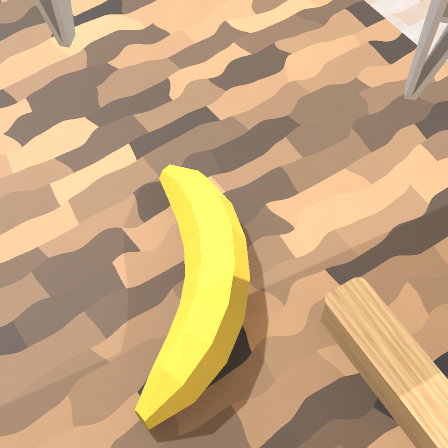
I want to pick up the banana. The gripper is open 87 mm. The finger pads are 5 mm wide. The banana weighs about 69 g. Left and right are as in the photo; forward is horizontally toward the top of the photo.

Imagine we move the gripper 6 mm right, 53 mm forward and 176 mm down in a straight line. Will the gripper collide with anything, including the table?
No
